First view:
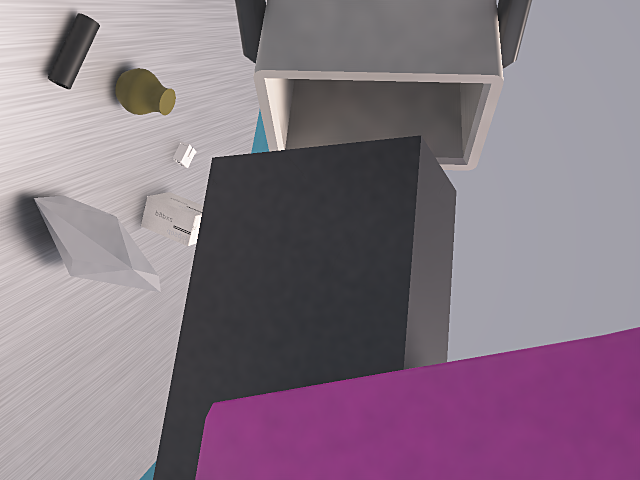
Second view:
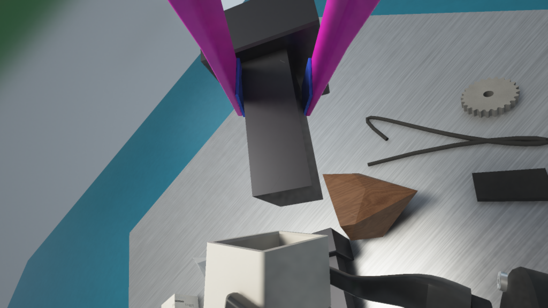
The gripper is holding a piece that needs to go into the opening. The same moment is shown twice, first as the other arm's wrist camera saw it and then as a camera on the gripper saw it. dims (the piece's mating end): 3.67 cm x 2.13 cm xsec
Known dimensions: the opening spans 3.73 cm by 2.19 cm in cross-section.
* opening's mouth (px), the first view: x=374, y=125
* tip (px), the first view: x=335, y=174
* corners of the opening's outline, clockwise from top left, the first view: x=270, y=82, x=484, y=87, x=463, y=162, x=284, y=156
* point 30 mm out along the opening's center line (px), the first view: x=367, y=266
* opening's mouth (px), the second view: x=272, y=238
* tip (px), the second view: x=293, y=198
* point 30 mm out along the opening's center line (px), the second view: x=272, y=163
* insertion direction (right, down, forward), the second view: [0.00, 0.98, -0.20]
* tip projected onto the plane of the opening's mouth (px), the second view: x=293, y=237
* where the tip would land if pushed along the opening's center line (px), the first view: x=341, y=104

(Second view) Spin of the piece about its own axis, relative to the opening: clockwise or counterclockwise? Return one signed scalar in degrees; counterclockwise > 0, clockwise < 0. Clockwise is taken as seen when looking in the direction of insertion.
+22

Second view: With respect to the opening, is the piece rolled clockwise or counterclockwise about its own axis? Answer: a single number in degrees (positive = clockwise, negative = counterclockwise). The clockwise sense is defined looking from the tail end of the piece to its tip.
-22

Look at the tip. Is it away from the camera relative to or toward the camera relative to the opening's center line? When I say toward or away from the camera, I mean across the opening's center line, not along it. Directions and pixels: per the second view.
away

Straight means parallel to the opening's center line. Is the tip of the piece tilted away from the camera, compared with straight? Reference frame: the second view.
No

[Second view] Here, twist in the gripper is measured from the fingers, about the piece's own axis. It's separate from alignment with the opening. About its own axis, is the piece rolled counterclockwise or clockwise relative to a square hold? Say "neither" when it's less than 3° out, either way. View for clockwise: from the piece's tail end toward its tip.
clockwise

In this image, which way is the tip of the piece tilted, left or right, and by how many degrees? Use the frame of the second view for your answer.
Right, 8 degrees

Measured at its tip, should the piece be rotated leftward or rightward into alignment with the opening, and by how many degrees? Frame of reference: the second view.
Leftward, 8°

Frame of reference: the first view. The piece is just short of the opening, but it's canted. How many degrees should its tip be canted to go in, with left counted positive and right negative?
+2°

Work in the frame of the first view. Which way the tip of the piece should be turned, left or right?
It should be turned to the left.
